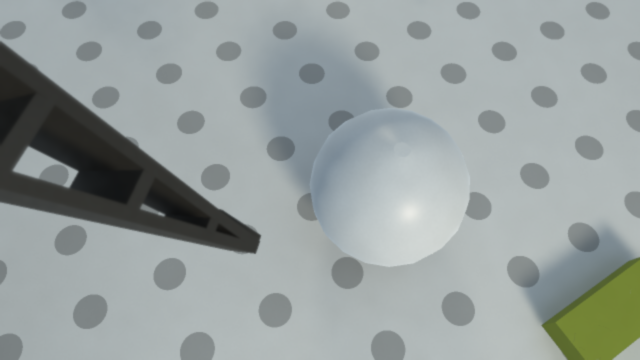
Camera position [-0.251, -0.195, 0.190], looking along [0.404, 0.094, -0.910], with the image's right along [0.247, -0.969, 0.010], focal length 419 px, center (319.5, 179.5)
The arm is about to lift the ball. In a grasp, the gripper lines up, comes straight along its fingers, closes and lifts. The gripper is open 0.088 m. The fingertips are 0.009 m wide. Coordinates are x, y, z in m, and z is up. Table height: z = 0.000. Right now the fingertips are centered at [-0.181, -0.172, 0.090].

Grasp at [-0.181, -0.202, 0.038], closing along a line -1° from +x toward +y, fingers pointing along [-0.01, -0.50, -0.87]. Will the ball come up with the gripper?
Yes
